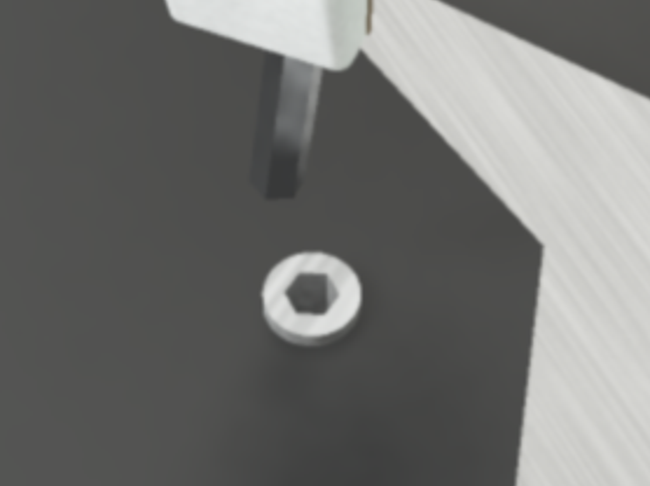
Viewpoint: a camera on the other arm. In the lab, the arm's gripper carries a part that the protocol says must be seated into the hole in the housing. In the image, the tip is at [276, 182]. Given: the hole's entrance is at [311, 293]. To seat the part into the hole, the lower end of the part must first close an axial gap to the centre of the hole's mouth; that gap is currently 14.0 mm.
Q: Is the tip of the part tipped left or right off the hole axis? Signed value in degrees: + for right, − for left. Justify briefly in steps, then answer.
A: Tip at [276, 182]
10 mm back along its center line: [287, 102]
If it were straight, that would be at [274, 107]
The difference has a component of 13.7 px right
At about 12.44 px/mm, that's 13.7 / 12.44 = 1.1 mm
Its upper end leans asin(1.1 / 10) = 6° that way, so its tip points left
So: -6
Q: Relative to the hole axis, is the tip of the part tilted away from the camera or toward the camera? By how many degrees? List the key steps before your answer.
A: If it were straight, the part would be seen about 37° from end-on
It's seen about 40° from end-on
Its upper end leans 40 - 37 = 3° away from the camera, so its tip points toward the camera
So: Toward, 3°
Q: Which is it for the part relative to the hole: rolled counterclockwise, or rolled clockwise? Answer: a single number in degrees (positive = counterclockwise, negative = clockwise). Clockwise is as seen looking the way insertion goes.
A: 10
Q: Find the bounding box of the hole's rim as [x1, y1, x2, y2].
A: [285, 272, 338, 315]
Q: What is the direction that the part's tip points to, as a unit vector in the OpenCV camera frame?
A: [-0.12, 0.72, 0.68]
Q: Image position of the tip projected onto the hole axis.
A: [311, 201]
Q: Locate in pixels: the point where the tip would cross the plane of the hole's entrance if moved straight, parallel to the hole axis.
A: [279, 275]
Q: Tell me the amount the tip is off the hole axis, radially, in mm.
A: 3.6 mm
